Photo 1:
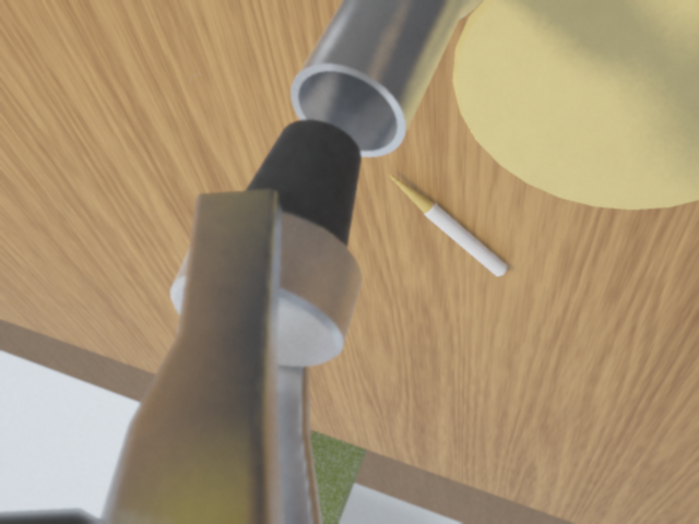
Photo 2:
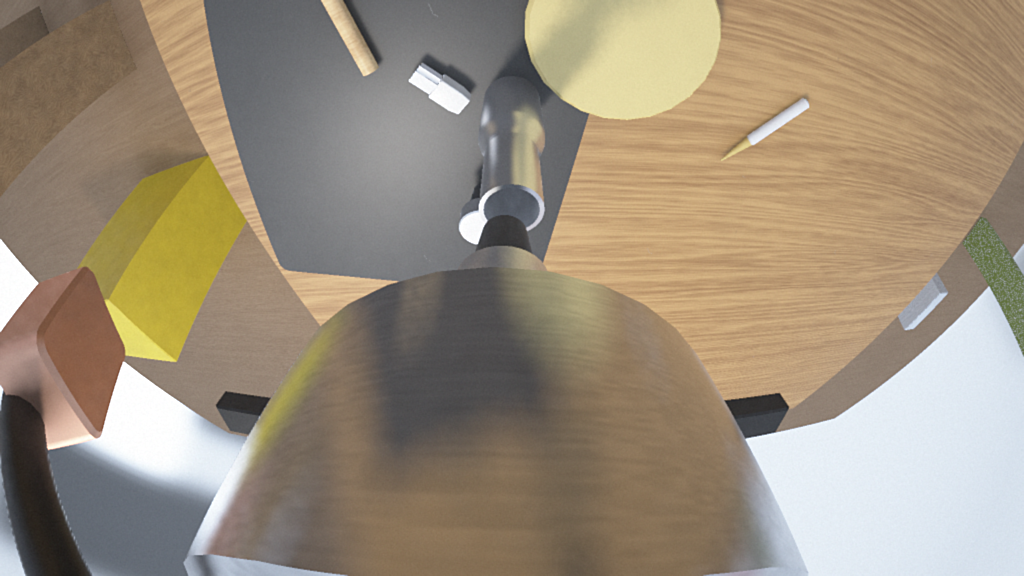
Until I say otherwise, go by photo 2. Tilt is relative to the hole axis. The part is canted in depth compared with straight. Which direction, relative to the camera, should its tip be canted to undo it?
Toward the camera
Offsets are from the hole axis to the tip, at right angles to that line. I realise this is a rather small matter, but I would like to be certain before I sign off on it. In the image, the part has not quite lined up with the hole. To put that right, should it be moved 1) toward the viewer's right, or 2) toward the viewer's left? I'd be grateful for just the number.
1
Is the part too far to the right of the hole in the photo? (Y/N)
N
